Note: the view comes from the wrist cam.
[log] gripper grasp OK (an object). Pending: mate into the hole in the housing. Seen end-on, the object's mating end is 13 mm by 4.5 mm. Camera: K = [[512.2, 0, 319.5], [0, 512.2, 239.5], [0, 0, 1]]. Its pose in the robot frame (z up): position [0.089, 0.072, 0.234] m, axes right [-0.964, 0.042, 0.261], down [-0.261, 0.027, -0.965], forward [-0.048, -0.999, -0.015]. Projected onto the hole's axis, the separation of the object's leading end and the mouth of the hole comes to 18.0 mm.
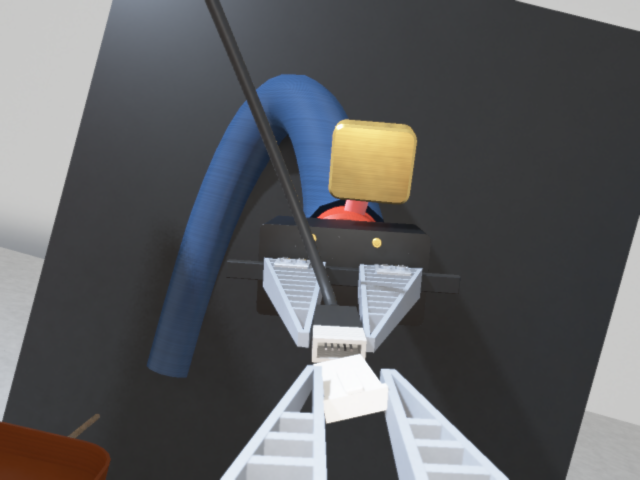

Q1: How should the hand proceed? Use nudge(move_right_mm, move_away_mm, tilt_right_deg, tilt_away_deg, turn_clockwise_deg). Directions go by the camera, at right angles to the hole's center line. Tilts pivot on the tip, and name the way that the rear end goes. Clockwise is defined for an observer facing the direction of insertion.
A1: nudge(0.9, 2.3, -6, 5, 14)
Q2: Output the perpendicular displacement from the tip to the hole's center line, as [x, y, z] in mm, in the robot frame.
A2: [-1.7, -0.2, -1.8]
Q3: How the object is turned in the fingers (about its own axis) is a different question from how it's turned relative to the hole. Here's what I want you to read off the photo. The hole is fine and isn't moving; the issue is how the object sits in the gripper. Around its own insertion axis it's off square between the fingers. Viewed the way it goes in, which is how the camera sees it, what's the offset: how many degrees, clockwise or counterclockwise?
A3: 13.8 degrees counterclockwise
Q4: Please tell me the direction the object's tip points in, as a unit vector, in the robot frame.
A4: [0.07, -1.00, -0.01]
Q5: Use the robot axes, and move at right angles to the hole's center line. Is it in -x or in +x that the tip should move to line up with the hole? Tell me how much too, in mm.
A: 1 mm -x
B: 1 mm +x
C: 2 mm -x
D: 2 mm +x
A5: C
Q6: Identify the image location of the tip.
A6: (338, 367)
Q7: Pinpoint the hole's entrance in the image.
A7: (339, 351)
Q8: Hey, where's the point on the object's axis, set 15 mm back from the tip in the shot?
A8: (347, 384)
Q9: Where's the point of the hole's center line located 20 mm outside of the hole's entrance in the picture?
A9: (342, 377)
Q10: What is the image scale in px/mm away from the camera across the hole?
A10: 3.1
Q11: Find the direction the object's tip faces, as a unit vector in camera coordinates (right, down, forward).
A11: [-0.11, -0.04, 0.99]
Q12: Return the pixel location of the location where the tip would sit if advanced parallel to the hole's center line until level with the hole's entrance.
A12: (335, 344)
